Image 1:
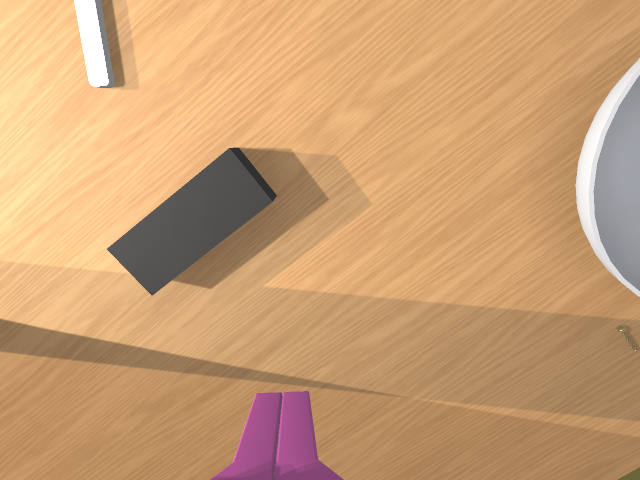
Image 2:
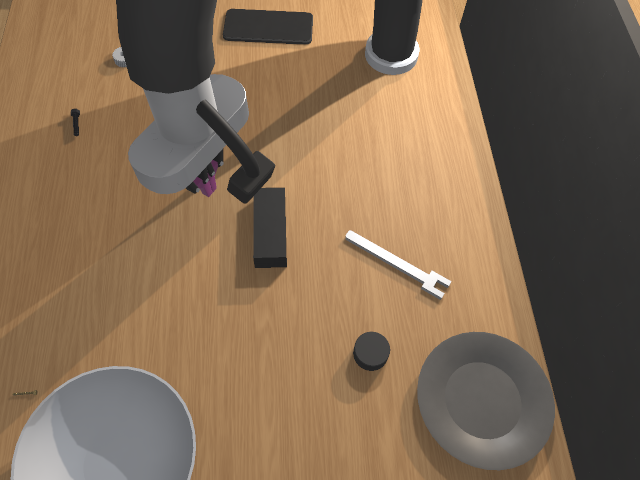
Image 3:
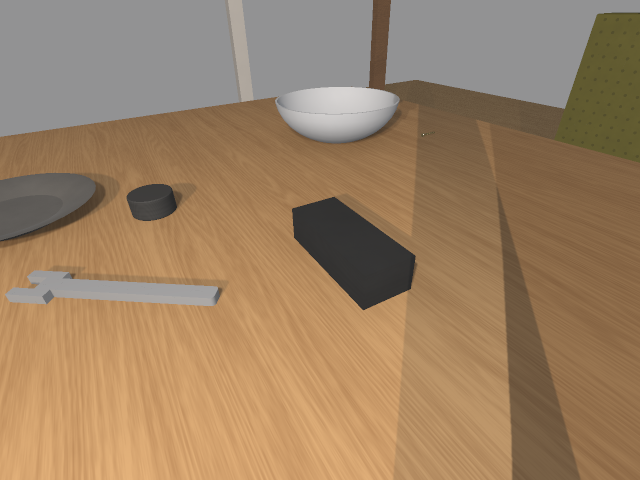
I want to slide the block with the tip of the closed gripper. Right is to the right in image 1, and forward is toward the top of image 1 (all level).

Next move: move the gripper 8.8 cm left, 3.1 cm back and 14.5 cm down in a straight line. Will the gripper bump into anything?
No
